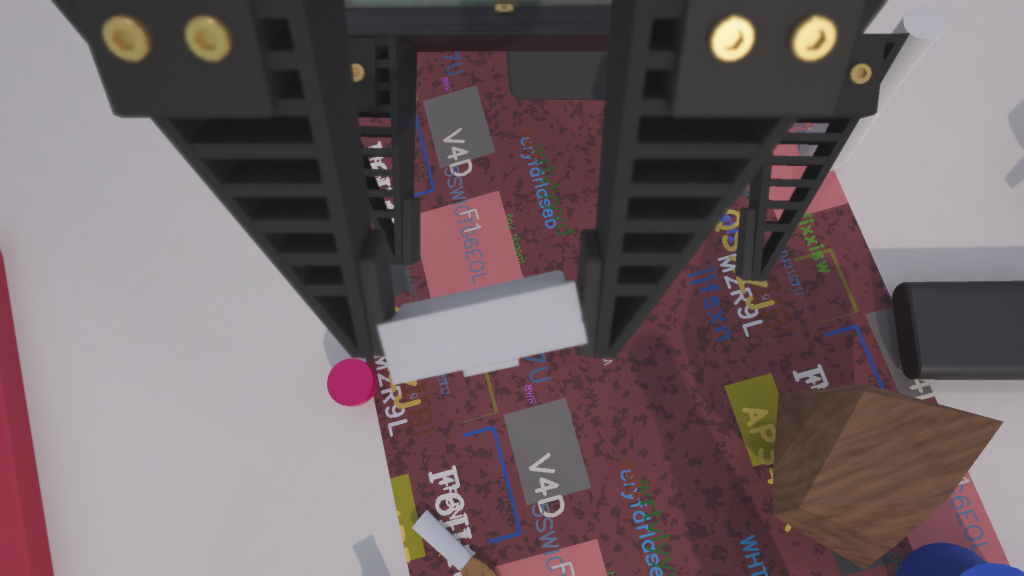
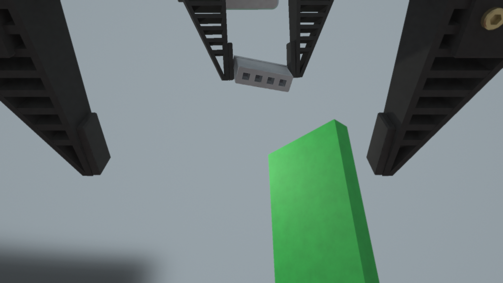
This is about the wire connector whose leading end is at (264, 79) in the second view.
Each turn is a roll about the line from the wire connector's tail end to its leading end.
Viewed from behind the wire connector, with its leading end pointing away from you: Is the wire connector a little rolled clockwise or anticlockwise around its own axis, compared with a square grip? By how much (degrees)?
13° anticlockwise
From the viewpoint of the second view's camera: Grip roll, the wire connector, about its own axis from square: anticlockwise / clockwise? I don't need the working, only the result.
Clockwise
